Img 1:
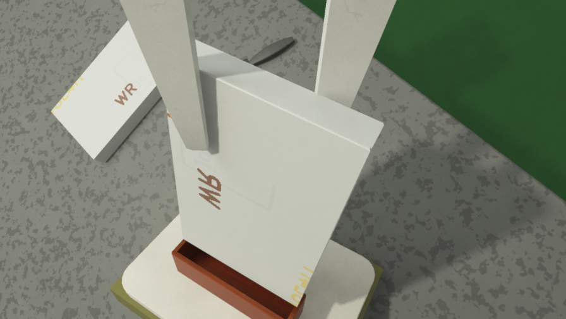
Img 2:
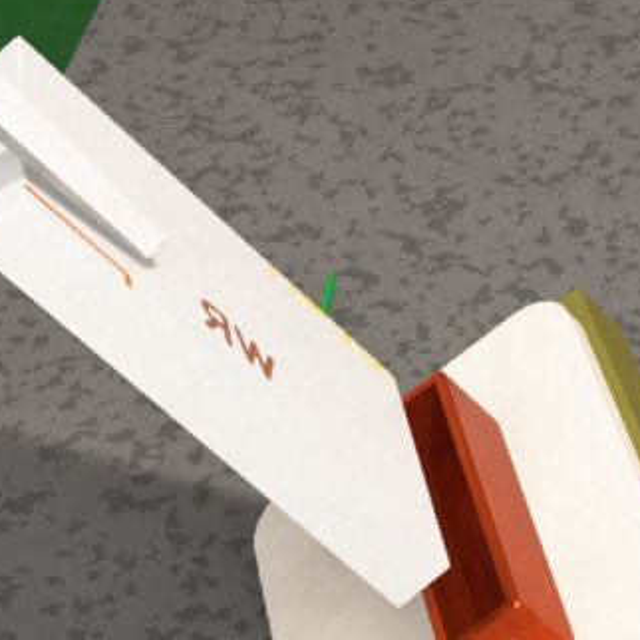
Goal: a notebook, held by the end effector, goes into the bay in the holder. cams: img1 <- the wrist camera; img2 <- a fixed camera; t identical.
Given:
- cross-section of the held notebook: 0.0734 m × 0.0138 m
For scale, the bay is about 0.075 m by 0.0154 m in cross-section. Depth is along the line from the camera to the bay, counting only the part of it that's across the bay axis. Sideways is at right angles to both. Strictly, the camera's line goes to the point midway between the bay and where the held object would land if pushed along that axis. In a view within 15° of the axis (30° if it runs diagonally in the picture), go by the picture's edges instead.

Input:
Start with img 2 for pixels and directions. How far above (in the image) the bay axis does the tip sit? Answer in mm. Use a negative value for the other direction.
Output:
-3.1

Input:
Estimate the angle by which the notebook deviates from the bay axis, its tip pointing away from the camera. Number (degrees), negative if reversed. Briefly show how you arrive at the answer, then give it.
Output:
If it were straight, the notebook would be seen about 54° from end-on
It's seen about 59° from end-on
Its rear end leans 59 - 54 = 5° away from the camera, so its tip points towards the camera
So: -5

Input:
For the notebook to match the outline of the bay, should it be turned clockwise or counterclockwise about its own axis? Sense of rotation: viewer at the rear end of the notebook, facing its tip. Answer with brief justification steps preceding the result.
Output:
Across its tip, its midline runs from (373, 506) to (421, 466)
Matched to the bay, that would run from (373, 505) to (421, 467)
So it's rolled about 2° counterclockwise
So: clockwise

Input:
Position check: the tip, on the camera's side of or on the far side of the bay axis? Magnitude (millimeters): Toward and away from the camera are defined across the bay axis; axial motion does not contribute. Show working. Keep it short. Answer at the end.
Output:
Img 2: tip at (397, 486), bay at (441, 505)
Img 1: tip at (244, 261), bay at (236, 272)
Let g be the gap along the axis, d the offset away from img 2's camera, and s the offset downward in img 2
s ≈ 3.1 mm
In img 2 it looks 9.7 mm out along the axis: 0.8 g + 0.6 d = 9.7
In img 1 it looks 4.9 mm across the axis (right is positive): 0.94 d + 0.35 s = 4.9
Solving: g = 9.1 mm, d = 4.1 mm
So: far side, 4.1 mm

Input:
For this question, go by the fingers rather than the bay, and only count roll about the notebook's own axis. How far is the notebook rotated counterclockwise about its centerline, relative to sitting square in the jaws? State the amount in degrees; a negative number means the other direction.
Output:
-28
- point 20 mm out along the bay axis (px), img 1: (234, 255)
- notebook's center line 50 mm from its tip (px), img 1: (251, 211)
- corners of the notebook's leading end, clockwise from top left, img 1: (197, 221), (308, 285), (296, 307), (182, 238)
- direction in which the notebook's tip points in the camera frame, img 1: [-0.14, 0.66, 0.74]
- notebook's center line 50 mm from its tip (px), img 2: (240, 348)
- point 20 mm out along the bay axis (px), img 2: (384, 455)
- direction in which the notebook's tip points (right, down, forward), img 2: [0.63, 0.63, 0.45]
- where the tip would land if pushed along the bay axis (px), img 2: (423, 509)
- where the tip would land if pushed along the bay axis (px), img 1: (244, 269)

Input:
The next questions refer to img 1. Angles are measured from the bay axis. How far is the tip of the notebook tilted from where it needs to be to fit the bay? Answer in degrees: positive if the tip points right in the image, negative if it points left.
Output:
-5°

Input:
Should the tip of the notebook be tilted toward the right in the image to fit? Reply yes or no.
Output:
yes
